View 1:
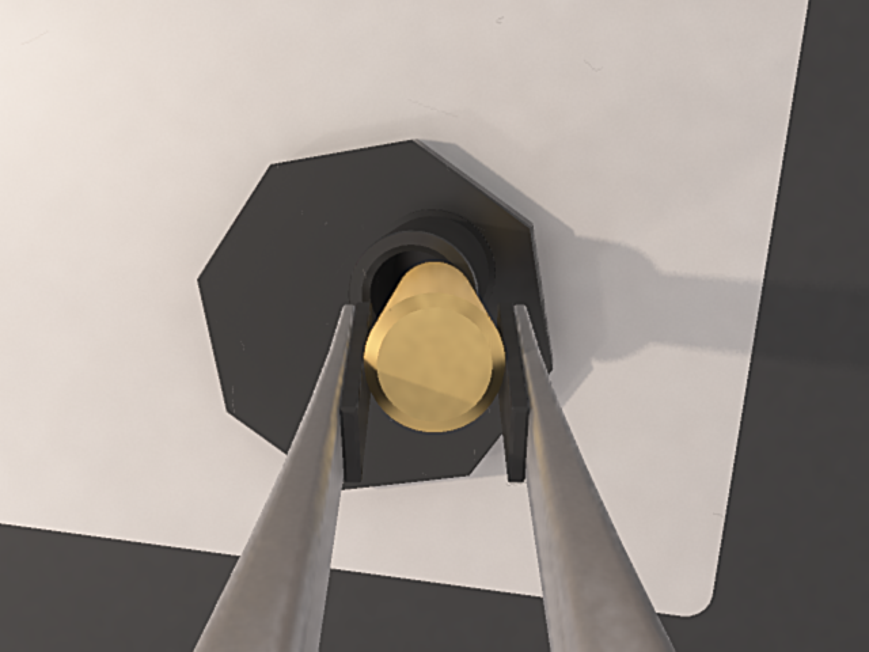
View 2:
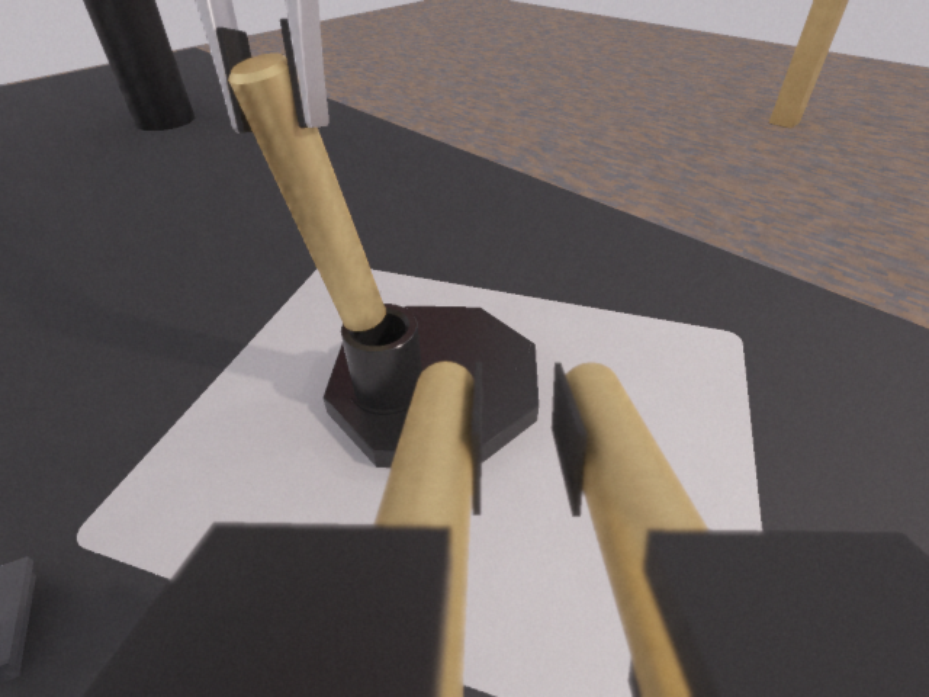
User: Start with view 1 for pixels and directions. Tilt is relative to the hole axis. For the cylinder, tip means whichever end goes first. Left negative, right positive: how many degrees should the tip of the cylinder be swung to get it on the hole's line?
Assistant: 7°
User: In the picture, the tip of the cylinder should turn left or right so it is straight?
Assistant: right
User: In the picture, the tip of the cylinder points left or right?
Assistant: left
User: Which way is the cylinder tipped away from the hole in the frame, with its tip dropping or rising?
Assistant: dropping
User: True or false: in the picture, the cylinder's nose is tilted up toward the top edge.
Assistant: False
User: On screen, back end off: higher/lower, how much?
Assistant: Higher, 6°
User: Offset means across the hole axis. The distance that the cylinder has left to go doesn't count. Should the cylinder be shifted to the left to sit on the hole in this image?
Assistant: Yes
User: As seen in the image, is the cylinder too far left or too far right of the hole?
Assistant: Too far right
